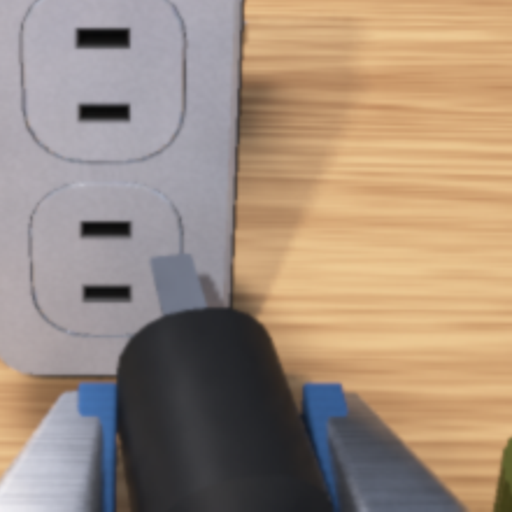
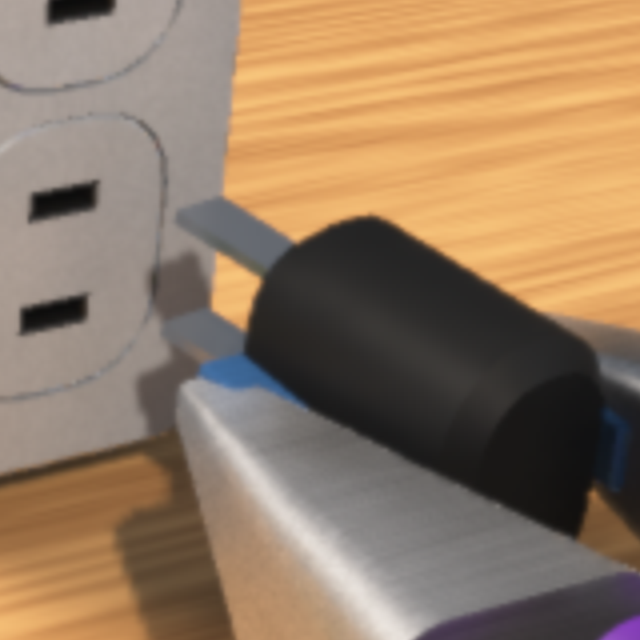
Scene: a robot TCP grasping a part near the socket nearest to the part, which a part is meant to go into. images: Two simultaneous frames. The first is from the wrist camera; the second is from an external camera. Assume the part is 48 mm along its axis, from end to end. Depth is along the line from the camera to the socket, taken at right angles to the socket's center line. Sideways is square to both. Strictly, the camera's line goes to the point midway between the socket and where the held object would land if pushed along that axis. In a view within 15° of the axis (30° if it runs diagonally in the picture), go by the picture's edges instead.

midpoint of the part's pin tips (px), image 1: (169, 290)
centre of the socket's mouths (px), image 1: (106, 262)
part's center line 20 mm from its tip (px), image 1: (195, 391)
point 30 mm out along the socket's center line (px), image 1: (99, 405)
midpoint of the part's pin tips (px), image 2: (188, 263)
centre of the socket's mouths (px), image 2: (58, 258)
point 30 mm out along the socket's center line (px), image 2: (222, 394)
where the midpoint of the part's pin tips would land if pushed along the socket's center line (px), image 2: (143, 228)
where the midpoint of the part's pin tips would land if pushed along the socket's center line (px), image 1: (168, 255)
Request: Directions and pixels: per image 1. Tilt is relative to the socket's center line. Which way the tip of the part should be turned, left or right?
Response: It should be turned to the right.
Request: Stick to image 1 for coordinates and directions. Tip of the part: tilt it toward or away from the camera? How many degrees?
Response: Away, 2°
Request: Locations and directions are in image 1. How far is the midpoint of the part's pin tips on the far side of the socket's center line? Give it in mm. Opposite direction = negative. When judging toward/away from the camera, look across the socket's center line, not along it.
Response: -1.4
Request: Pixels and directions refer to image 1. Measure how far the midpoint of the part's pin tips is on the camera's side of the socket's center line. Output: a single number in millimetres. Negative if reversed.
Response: 1.4
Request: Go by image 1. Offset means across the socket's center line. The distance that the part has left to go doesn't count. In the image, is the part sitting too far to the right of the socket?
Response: Yes
